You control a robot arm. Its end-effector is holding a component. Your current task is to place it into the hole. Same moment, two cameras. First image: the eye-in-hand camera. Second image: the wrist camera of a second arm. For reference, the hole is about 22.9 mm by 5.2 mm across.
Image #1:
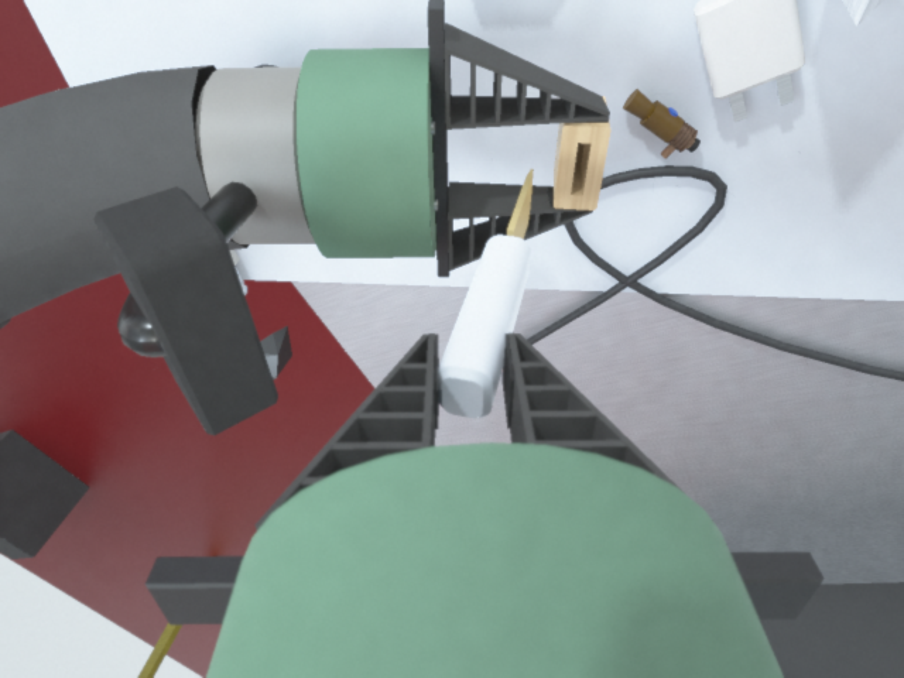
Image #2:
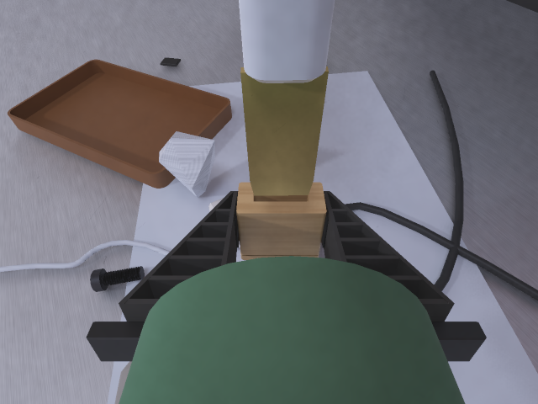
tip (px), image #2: (281, 194)
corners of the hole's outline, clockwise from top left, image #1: (577, 142), (591, 143), (583, 195), (570, 195)
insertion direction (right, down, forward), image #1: [0.13, -0.68, 0.72]
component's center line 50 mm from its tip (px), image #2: (284, 49)
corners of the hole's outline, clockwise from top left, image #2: (253, 192), (308, 192), (309, 201), (253, 201)
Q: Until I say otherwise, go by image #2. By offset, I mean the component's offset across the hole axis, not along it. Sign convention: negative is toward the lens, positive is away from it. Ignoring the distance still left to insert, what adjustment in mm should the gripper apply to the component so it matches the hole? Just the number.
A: 19.8
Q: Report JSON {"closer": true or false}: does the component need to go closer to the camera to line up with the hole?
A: {"closer": false}
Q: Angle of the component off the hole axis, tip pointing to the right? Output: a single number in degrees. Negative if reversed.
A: 0.4
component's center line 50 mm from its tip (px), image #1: (506, 264)
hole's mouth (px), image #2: (281, 197)
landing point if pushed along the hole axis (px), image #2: (279, 234)
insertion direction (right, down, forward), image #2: [0.00, 0.70, 0.72]
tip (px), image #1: (530, 190)
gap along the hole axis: 20.9 mm
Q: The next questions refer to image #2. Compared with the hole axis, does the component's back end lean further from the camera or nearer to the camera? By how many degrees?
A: nearer, 7.1°
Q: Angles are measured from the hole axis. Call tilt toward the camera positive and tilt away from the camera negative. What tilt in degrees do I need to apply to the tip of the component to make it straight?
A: +7.1°
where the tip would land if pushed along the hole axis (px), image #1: (532, 165)
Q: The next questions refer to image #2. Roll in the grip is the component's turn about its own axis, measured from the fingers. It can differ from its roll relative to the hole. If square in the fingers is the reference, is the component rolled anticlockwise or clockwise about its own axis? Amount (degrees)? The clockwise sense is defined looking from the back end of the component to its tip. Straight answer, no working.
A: anticlockwise, 0.3°
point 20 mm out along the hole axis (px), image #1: (582, 194)
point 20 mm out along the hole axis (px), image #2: (282, 159)
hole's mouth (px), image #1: (580, 170)
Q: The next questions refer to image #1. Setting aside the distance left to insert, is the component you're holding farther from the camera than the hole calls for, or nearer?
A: Nearer
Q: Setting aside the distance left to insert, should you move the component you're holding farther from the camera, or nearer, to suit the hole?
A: Farther
